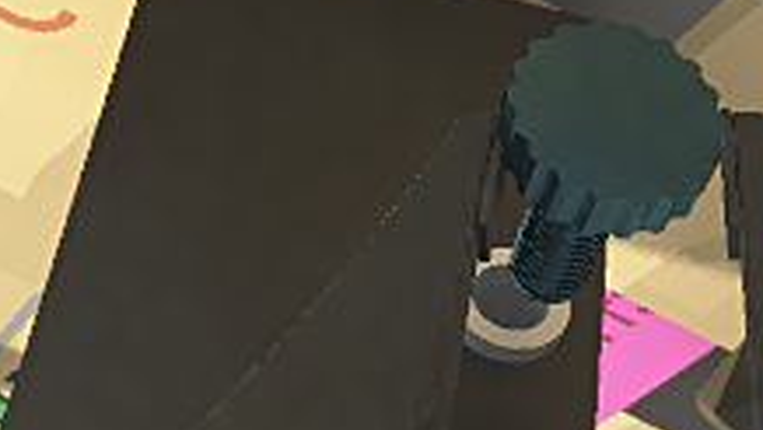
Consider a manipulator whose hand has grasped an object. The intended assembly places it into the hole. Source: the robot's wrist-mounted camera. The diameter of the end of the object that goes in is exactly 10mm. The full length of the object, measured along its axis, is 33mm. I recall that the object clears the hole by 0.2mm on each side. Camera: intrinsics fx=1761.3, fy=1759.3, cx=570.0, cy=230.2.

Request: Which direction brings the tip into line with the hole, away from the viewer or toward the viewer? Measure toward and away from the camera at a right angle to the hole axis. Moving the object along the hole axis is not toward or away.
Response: Away
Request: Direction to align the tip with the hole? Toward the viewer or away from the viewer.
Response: Away
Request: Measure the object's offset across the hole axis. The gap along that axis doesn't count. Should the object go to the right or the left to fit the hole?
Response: It should go to the left.
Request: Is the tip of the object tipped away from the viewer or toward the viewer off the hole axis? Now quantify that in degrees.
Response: Away, 6°
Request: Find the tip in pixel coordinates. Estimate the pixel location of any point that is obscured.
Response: (546, 271)
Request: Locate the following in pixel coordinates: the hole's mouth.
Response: (511, 297)
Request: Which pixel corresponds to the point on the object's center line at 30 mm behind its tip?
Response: (611, 127)
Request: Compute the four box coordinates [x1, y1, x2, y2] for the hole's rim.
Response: [471, 264, 550, 330]
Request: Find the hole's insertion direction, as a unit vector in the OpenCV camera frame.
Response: [-0.27, 0.60, 0.75]
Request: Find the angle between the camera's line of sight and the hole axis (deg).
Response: 39°
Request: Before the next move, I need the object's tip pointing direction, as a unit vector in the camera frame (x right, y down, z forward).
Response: [-0.24, 0.53, 0.81]
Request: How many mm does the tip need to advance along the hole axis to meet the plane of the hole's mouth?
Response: 11 mm
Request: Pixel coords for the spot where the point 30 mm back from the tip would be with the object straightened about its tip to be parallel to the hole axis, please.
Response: (617, 107)
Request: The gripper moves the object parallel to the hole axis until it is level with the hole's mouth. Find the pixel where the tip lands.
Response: (524, 321)
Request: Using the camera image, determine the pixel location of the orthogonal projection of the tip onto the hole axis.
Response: (532, 245)
